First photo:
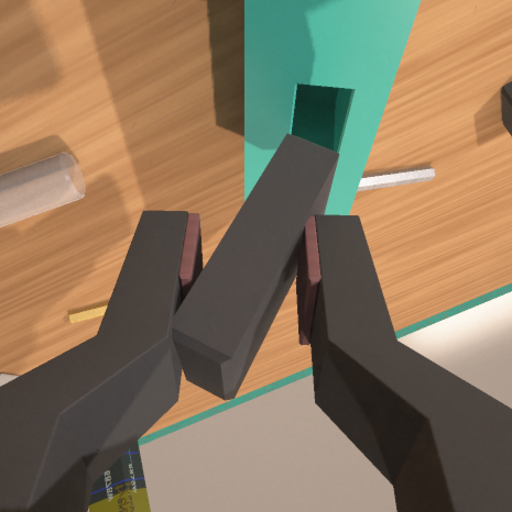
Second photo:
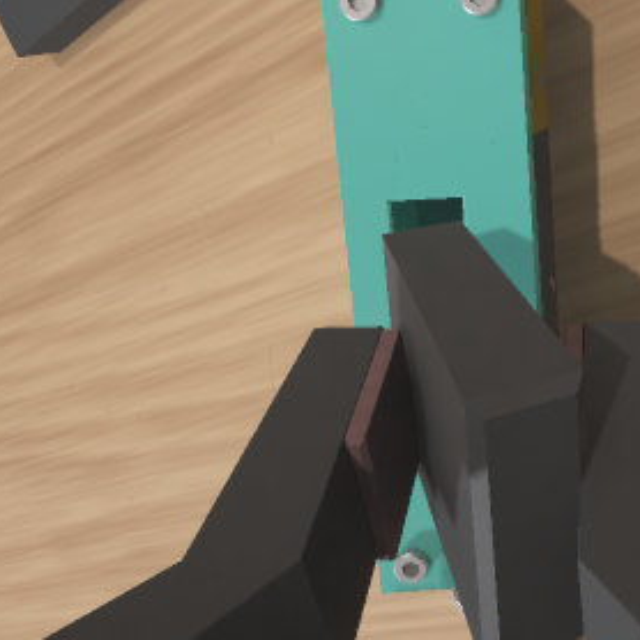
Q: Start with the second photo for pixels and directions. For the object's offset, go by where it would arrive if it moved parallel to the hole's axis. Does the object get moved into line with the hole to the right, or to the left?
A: left

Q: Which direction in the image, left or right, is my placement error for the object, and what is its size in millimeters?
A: Right, 0.8 mm

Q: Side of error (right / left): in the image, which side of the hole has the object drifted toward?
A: Right

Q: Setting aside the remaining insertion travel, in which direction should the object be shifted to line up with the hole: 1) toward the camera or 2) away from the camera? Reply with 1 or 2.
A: 2

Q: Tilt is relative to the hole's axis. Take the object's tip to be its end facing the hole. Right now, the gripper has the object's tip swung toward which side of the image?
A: Left

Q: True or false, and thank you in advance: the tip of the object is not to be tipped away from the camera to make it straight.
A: True
